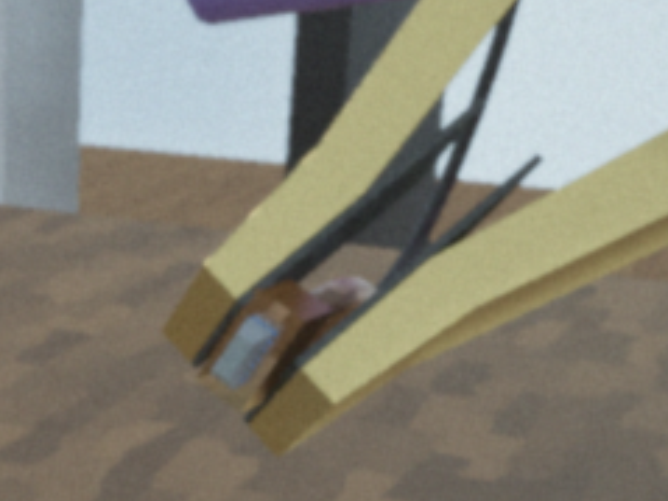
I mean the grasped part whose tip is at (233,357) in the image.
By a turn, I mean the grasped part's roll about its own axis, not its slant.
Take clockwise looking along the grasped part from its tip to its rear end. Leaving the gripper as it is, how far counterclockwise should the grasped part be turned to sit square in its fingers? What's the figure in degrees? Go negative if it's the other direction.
-12

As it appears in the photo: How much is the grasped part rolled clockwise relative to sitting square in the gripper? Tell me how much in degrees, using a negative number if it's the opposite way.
-12
